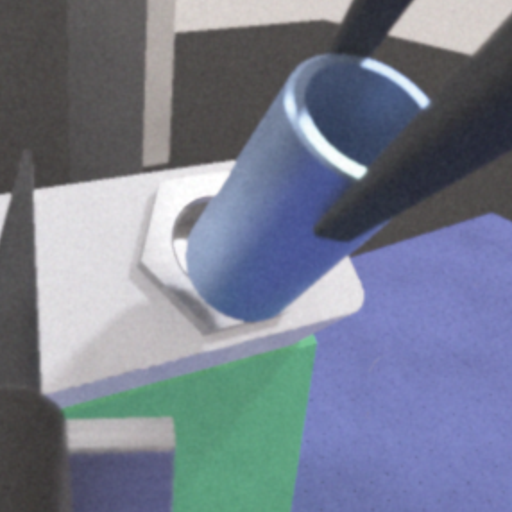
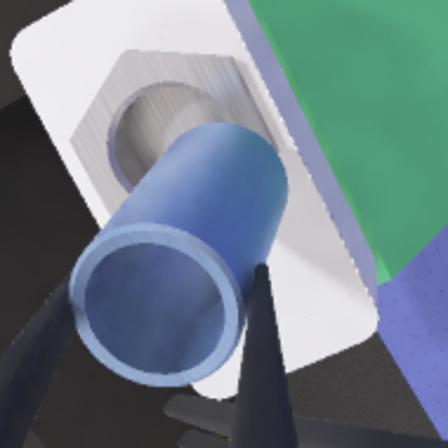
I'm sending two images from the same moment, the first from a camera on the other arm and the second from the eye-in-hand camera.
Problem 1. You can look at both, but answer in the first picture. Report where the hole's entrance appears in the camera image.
(224, 244)
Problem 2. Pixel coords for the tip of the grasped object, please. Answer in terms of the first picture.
(241, 263)
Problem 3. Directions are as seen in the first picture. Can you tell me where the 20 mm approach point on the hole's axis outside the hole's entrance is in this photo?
(246, 222)
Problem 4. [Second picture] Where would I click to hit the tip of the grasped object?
(222, 186)
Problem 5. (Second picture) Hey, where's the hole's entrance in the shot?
(171, 147)
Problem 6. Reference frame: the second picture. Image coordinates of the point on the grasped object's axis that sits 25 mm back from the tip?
(204, 219)
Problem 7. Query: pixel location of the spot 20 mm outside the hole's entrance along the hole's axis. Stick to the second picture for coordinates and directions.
(158, 164)
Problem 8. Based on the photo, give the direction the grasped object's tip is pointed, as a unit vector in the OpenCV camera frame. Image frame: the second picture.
[0.04, -0.37, 0.93]
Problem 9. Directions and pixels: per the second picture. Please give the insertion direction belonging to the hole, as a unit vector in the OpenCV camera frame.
[-0.01, -0.33, 0.94]
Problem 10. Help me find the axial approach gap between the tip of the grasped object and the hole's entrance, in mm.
28.3 mm
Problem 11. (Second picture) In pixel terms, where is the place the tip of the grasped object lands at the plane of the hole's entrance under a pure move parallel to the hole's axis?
(234, 160)
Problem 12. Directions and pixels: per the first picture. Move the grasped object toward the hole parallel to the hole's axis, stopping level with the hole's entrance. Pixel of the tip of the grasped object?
(209, 292)
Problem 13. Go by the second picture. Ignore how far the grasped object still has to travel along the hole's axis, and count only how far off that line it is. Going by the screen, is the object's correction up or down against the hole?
The correction is up on the screen.
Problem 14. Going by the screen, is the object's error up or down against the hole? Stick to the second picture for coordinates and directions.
The error is down on the screen.
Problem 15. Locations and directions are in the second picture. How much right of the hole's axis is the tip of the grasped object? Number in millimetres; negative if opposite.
19.2
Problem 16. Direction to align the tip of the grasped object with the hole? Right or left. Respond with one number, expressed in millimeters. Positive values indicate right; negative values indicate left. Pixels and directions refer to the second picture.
-19.2
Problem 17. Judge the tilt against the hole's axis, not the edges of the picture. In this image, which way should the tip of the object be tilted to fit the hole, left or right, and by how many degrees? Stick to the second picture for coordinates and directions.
Left, 2.9 degrees
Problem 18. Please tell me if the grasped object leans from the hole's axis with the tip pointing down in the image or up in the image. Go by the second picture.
up
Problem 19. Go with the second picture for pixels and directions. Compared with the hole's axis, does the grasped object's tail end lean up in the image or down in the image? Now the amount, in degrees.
down, 2.5°
